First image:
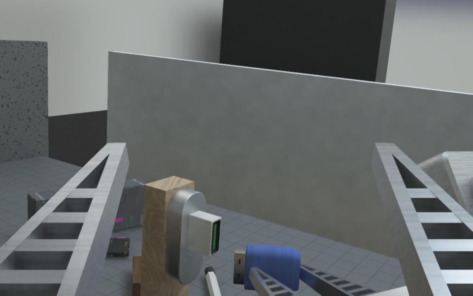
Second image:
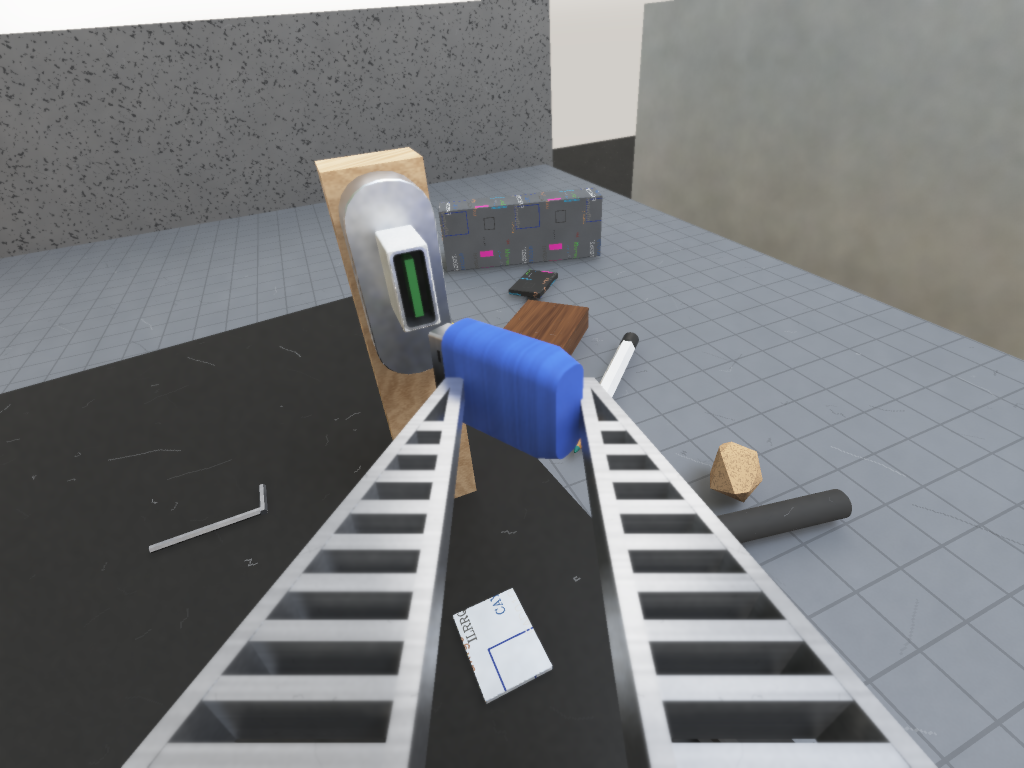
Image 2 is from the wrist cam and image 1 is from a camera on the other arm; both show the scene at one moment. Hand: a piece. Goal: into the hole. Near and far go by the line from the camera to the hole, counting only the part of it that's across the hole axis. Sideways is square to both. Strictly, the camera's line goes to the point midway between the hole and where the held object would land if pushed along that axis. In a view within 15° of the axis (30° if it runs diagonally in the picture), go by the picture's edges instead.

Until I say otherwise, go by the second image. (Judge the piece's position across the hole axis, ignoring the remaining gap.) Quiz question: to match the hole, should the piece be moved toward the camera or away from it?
Toward it
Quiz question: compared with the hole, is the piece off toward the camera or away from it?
Away from it
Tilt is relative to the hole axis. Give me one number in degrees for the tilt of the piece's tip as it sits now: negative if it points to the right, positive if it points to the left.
+27.5°
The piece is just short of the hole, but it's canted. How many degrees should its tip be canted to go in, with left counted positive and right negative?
-27.5°
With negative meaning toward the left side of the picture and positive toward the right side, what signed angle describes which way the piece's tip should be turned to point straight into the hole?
+27.5°
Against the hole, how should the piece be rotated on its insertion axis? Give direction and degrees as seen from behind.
Anticlockwise 3.7°
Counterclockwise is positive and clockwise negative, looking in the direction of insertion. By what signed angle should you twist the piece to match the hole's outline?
+3.7°
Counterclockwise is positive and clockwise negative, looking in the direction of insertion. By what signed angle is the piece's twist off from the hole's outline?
-3.7°
